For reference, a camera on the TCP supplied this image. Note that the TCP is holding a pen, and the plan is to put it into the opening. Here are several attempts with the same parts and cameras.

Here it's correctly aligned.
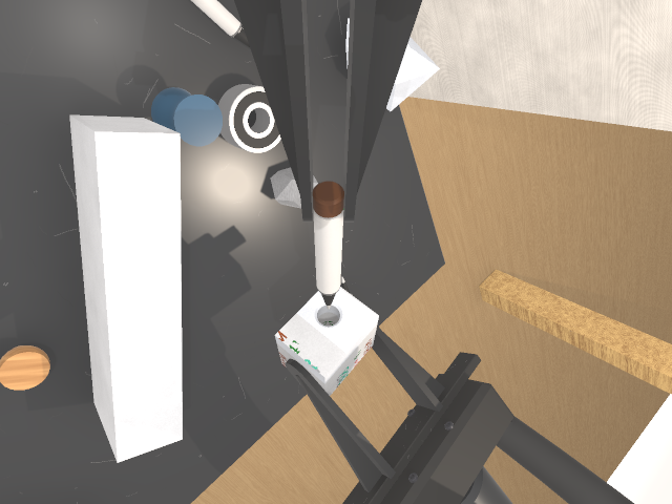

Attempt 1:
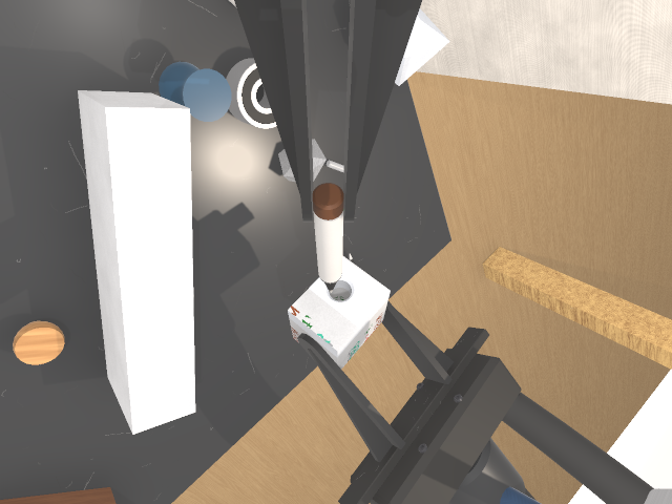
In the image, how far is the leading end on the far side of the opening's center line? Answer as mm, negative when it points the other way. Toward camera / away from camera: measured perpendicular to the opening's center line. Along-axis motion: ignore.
-2.7

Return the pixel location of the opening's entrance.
(340, 289)

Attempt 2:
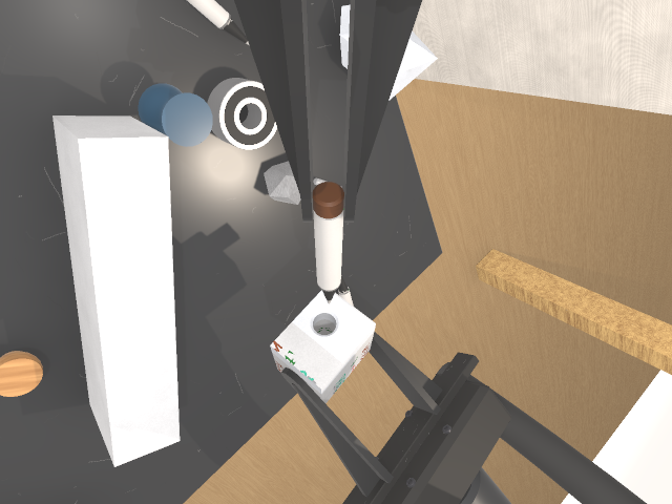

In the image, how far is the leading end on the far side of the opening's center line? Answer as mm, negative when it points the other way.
8.5

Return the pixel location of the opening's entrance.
(324, 322)

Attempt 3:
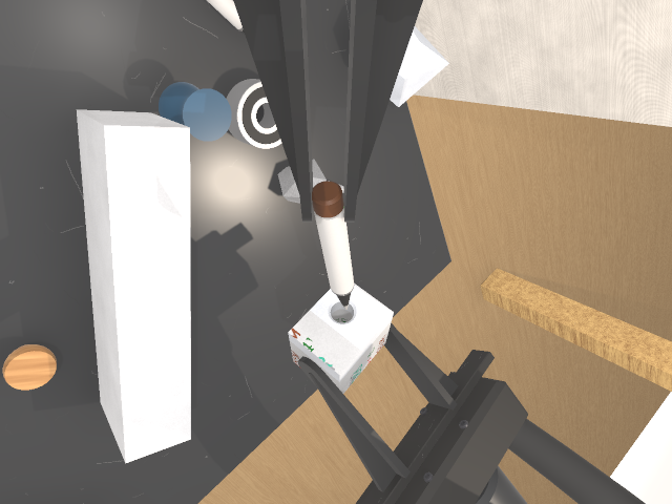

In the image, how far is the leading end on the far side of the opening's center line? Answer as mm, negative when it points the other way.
0.1

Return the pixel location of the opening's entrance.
(342, 311)

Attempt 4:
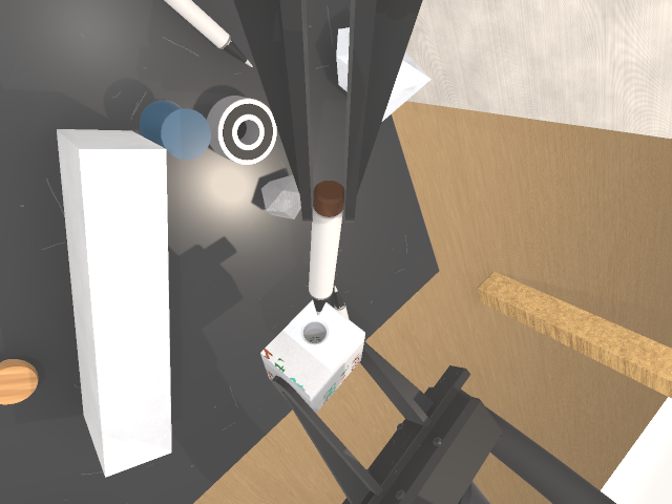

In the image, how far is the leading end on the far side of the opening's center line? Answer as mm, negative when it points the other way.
3.7

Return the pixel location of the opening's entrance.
(314, 331)
